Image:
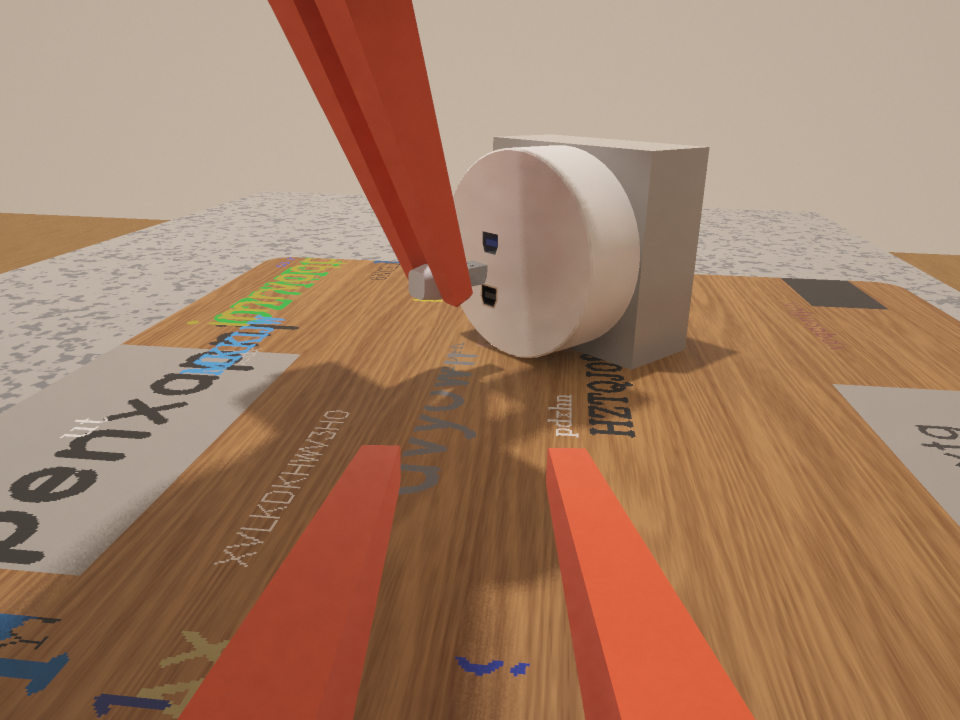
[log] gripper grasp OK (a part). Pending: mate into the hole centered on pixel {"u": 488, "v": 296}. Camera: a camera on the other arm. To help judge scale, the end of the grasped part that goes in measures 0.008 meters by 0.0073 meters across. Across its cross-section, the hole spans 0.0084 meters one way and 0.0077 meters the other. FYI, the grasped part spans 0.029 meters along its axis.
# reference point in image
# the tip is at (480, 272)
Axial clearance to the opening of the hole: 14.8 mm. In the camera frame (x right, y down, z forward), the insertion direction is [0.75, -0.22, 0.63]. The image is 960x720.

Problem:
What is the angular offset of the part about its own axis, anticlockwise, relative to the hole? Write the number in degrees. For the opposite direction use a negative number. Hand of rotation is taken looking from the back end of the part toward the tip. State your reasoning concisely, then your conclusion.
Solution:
Across its tip, its midline runs from (479, 282) to (480, 262)
Matched to the hole, that would run from (480, 282) to (480, 262)
So it's rolled about 2° clockwise
So: -2

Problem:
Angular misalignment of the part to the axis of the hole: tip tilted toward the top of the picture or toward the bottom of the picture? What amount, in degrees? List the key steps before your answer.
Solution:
Tip at (480, 272)
20 mm back along its center line: (437, 280)
If it were straight, that would be at (437, 280)
The difference has a component of 0.0 px toward the bottom of the picture
At about 2.89 px/mm, that's 0.0 / 2.89 = 0.0 mm
Its back end leans asin(0.0 / 20) = 0° that way
So: 0 degrees

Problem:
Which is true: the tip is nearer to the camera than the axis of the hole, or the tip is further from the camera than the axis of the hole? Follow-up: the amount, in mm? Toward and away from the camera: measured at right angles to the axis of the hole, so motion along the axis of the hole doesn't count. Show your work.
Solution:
Tip at (480, 272), hole at (488, 296)
Gap along the axis ≈ 14.8 mm
Pushed straight in, it lands at (509, 266)
Its miss has a component of 26.0 px nearer to the camera
Scale that way ≈ 1.73 px/mm
Offset = 26.0 / 1.73 = 15.0 mm
So: 15.0 mm nearer

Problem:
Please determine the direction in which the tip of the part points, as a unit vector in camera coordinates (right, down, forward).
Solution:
[0.75, -0.22, 0.63]

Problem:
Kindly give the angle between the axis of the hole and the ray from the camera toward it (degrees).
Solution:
49
